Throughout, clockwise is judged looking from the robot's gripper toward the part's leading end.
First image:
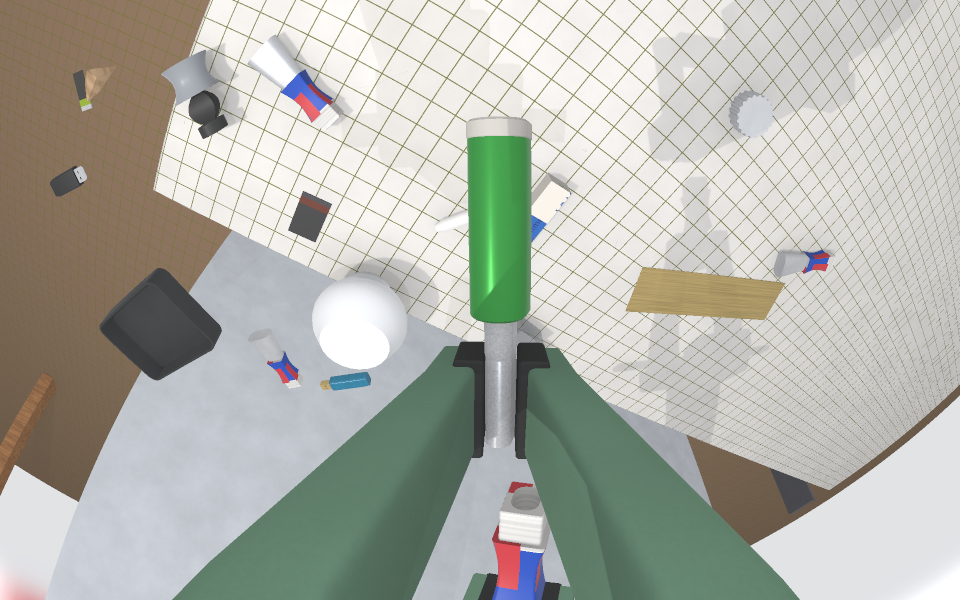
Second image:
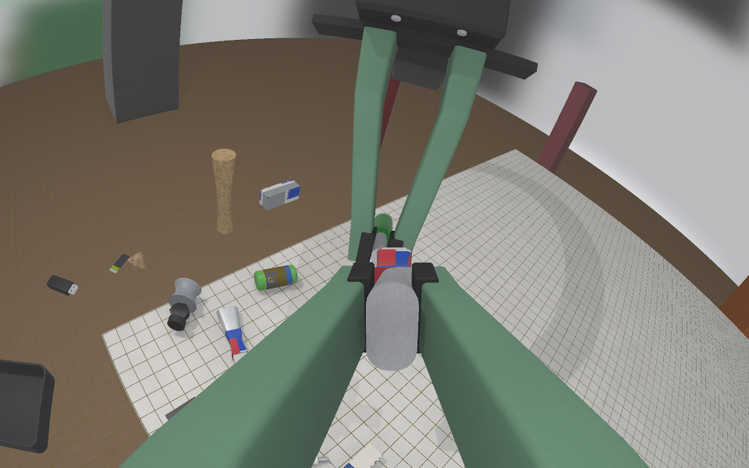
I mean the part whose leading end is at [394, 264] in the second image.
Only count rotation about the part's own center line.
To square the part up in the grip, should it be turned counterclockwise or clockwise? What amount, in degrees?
0°

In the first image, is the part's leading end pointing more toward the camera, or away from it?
toward
